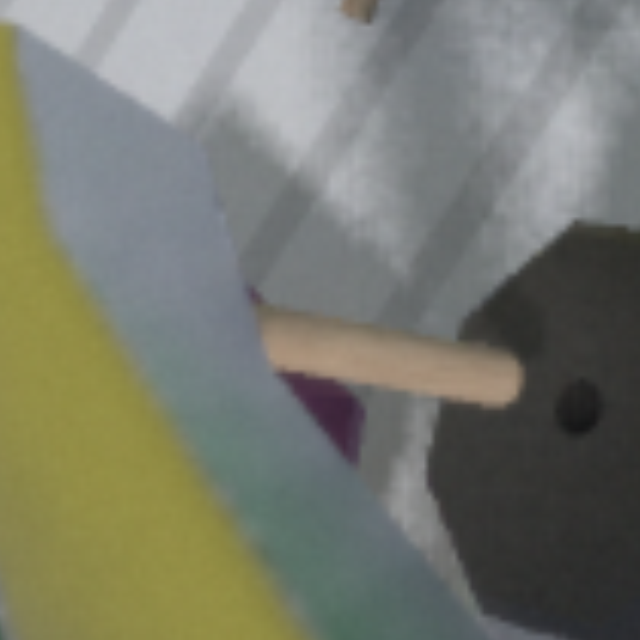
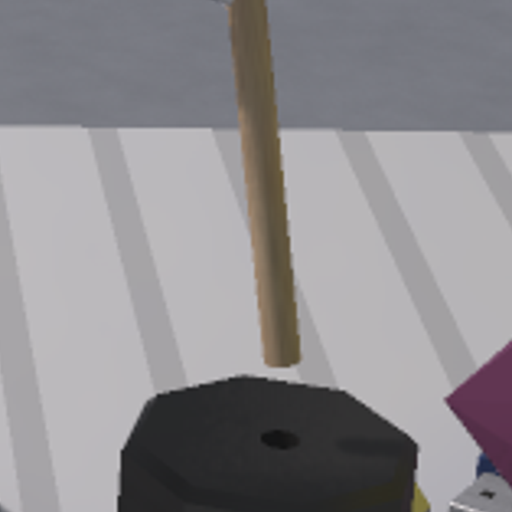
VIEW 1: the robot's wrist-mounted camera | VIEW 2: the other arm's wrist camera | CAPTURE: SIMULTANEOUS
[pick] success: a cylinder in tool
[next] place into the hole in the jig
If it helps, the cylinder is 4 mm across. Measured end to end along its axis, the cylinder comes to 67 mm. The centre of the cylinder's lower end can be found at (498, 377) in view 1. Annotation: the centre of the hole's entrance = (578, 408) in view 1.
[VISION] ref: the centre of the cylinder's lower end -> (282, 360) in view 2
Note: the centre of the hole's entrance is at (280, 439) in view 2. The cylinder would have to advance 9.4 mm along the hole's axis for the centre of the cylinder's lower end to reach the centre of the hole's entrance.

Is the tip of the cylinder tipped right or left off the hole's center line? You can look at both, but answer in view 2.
right

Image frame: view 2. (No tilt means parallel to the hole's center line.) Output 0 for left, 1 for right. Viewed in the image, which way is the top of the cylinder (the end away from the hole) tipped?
0
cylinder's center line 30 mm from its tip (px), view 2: (255, 91)
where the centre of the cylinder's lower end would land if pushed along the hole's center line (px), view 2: (275, 439)
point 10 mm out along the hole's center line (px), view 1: (489, 371)
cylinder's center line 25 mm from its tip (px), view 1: (271, 336)

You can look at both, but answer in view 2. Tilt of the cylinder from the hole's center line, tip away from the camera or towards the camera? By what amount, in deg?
towards, 3°

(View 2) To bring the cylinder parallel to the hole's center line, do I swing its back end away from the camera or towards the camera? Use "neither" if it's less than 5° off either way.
neither
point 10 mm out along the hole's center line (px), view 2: (287, 355)
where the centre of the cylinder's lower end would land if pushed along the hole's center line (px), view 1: (582, 412)
